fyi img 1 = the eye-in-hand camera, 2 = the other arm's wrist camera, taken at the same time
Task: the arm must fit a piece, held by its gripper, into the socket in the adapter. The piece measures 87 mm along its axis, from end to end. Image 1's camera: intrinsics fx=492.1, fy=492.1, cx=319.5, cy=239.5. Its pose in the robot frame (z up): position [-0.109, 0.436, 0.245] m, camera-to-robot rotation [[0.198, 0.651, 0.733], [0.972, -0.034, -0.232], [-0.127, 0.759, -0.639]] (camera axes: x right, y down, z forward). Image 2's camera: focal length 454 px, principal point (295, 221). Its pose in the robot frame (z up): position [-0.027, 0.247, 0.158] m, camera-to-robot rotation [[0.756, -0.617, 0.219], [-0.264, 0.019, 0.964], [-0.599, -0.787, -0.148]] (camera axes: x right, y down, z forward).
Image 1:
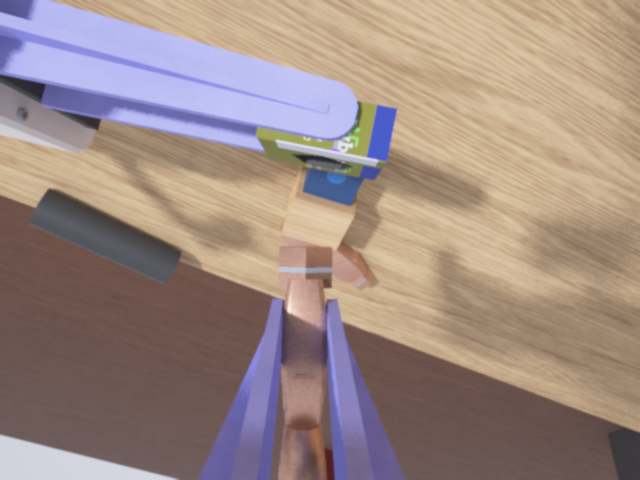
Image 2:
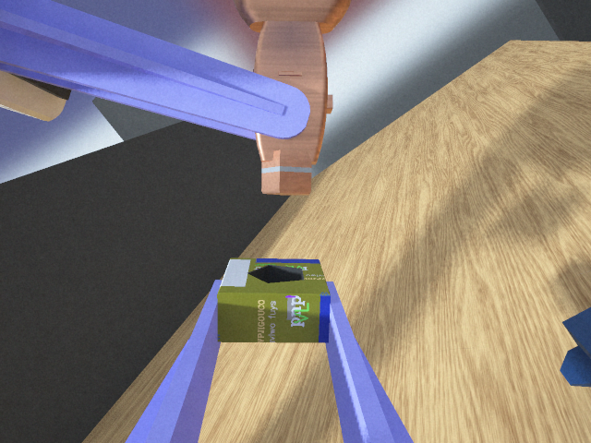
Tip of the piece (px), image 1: (306, 246)
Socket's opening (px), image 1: (322, 162)
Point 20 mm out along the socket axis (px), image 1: (310, 222)
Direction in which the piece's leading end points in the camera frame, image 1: [0.01, -1.00, 0.03]
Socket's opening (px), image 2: (277, 273)
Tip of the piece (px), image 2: (288, 194)
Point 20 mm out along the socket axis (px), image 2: (279, 216)
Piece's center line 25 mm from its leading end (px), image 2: (289, 118)
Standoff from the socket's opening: 28 mm
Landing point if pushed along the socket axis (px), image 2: (286, 273)
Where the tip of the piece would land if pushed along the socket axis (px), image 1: (322, 163)

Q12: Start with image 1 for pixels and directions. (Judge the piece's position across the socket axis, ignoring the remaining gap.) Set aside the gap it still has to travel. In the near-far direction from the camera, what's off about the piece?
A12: It's too far from the camera.

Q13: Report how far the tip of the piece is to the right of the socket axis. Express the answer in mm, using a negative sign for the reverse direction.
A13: 0

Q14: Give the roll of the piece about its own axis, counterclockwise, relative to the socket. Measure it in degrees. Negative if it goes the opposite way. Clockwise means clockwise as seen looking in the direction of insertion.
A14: -2

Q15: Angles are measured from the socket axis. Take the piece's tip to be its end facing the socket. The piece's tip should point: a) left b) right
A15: b

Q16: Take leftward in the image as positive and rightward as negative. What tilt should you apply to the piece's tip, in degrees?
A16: -10°
